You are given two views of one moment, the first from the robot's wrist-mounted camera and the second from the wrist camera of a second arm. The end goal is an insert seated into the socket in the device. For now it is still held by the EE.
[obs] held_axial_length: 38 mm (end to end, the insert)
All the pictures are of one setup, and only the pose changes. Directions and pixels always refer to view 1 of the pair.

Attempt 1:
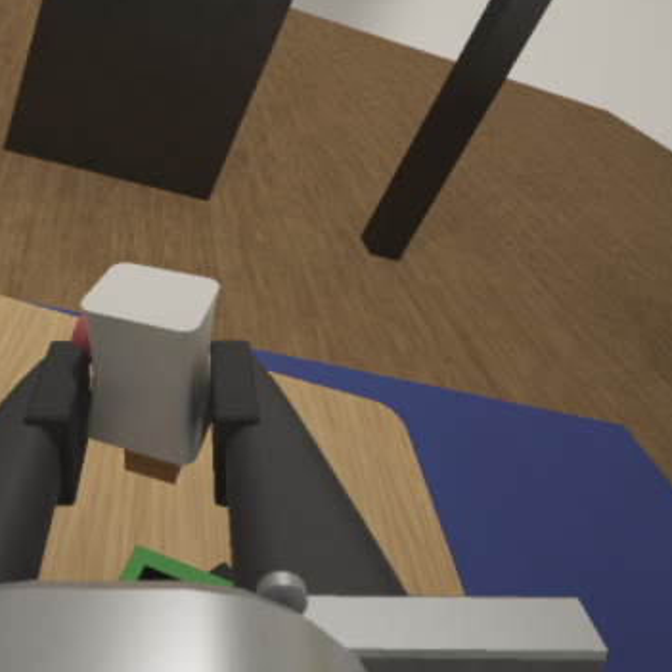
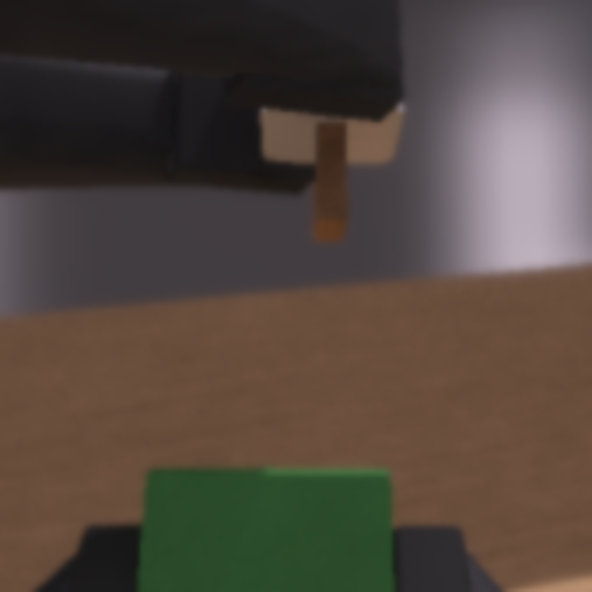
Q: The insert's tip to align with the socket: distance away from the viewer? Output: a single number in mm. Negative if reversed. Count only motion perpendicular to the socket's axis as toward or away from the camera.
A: -1

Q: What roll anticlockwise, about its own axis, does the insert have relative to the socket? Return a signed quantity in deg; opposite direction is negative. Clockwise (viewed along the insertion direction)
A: +4

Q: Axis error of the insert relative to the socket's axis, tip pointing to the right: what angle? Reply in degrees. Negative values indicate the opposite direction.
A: -1
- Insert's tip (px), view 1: (152, 470)
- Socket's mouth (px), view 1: (165, 586)

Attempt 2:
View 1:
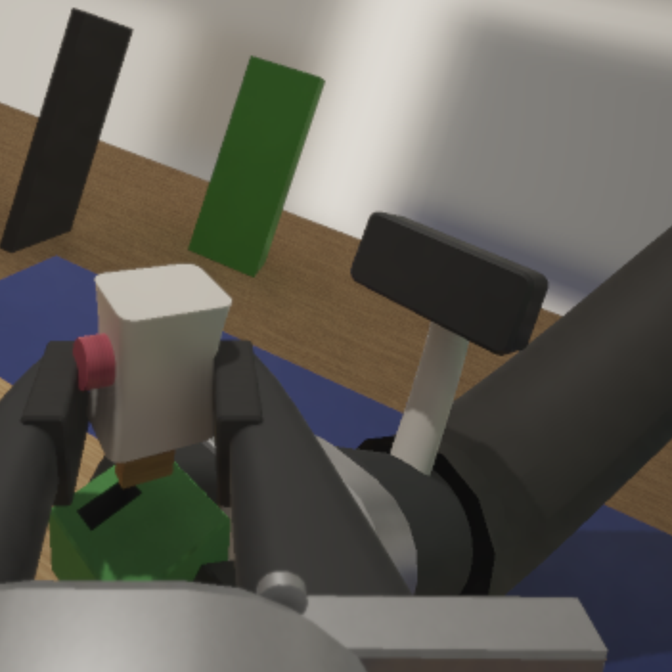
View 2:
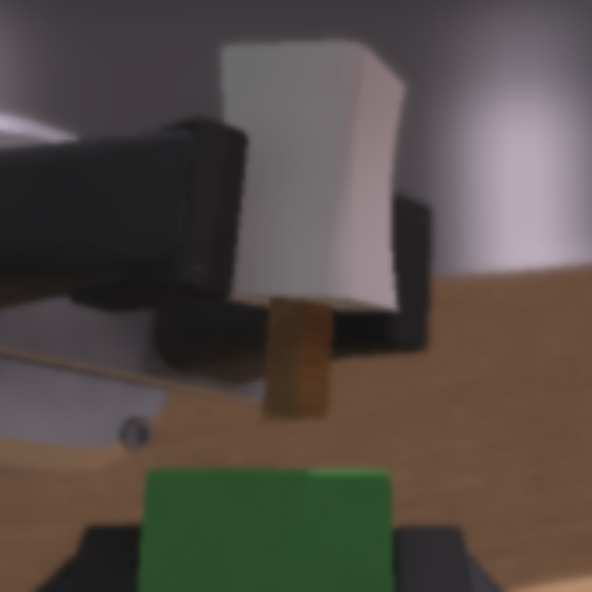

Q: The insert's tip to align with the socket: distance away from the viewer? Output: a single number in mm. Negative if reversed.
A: -1

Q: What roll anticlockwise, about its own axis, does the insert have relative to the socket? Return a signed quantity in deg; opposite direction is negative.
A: -16

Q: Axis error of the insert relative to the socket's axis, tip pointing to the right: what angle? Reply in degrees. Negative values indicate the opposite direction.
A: -5
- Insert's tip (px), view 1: (143, 474)
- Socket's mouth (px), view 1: (109, 501)

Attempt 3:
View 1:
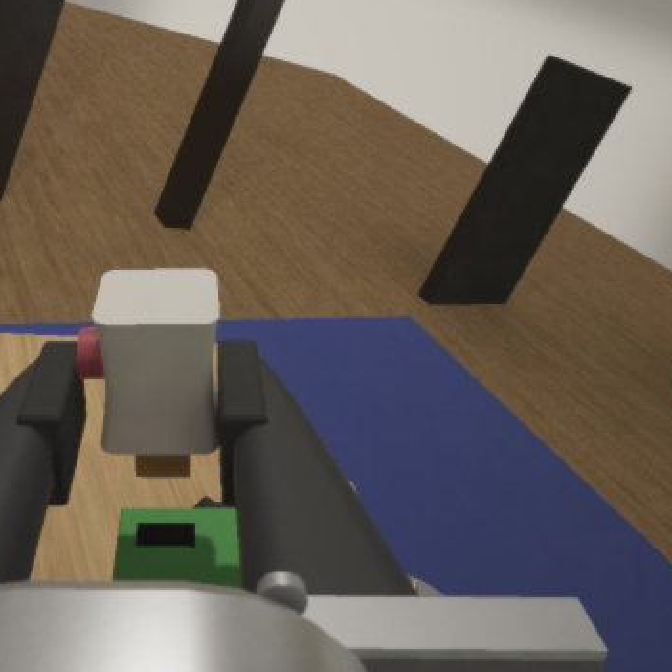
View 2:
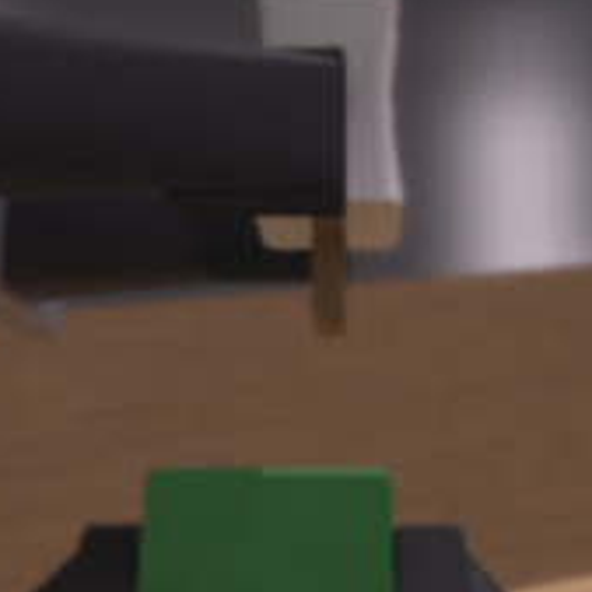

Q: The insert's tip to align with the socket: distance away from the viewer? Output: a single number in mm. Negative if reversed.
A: 0

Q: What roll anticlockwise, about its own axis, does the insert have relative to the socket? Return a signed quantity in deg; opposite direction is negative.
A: 0

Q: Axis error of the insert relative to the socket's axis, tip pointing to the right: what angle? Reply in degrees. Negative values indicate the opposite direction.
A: 0
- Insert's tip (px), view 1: (163, 469)
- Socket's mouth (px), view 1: (165, 534)

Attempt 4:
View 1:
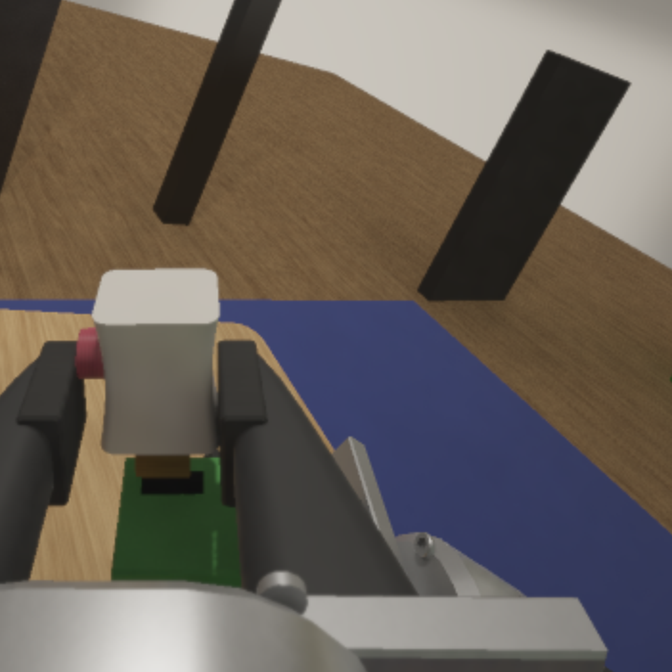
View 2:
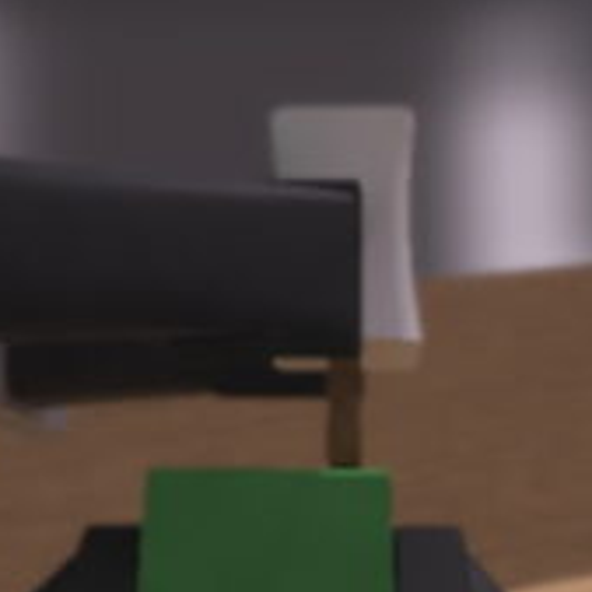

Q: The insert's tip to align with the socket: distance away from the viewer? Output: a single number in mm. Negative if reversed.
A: -2

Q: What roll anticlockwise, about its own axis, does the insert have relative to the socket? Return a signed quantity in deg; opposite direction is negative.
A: 0

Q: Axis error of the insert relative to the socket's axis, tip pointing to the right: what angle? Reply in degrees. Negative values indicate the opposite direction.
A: 0
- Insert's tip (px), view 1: (163, 469)
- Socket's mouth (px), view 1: (172, 482)
